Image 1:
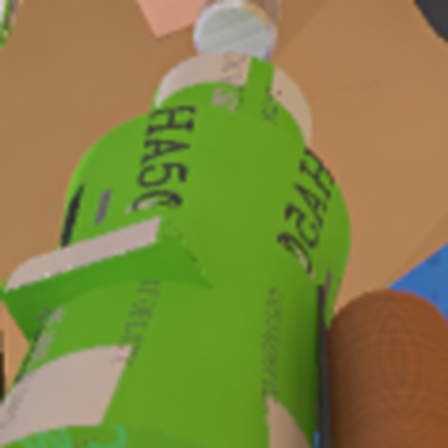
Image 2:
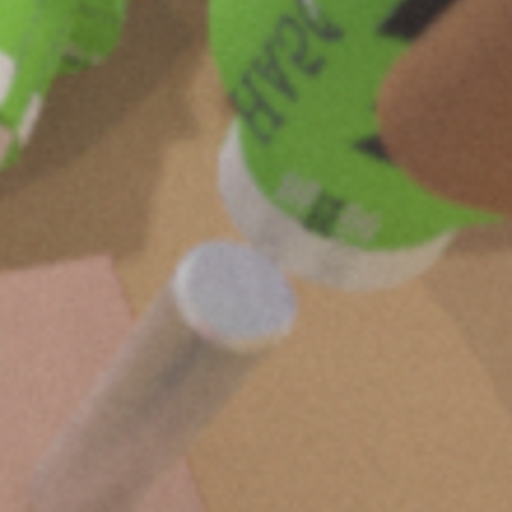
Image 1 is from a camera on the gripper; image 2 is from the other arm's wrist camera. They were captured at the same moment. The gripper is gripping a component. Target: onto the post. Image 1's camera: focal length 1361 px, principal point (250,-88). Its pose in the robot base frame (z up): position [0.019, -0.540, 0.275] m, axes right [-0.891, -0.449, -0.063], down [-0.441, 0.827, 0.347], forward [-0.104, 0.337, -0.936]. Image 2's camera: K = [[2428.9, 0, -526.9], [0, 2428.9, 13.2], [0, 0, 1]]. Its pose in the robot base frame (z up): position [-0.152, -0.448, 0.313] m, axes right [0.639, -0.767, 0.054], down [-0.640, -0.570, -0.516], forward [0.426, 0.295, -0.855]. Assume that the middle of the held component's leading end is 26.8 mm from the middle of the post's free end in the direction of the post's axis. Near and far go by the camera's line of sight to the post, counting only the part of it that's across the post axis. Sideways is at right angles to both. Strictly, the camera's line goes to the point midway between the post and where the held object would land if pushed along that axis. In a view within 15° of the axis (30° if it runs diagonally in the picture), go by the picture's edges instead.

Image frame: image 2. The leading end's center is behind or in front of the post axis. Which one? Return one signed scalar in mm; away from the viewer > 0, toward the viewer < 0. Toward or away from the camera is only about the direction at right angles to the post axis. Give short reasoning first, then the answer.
Image 2: leading end at (334,189), post at (238,291)
Image 1: leading end at (231,120), post at (234,39)
Let g be the gap along the axis, d the offset away from image 2's camera, and s the offset to the right in image 2
s ≈ 1.3 mm
In image 2 it looks 13.2 mm out along the axis: 0.53 g + 0.85 d = 13.2
In image 1 it looks 11.0 mm out along the axis: 0.44 g - 0.3 d - 0.85 s = 11.0
Solving: g = 26.7 mm, d = -1.1 mm
So: -1.1

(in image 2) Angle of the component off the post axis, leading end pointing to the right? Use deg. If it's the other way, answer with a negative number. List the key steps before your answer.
Leading end at (334,189)
10 mm back along its center line: (365,134)
If it were straight, that would be at (373,140)
The difference has a component of 10.0 px to the left
At about 11.41 px/mm, that's 10.0 / 11.41 = 0.9 mm
Its tail end leans asin(0.9 / 10) = 5° that way, so its leading end points to the right
So: 5

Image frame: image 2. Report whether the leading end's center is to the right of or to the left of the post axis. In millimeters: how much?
Right, 1.3 mm
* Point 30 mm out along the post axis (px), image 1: (218,136)
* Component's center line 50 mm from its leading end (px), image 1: (171,385)
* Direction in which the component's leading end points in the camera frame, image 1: [0.11, -0.41, 0.90]
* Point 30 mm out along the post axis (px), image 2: (340,159)
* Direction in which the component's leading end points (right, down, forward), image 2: [0.01, 0.57, 0.82]
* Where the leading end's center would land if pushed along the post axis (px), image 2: (243,305)
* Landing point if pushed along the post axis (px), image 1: (244,36)
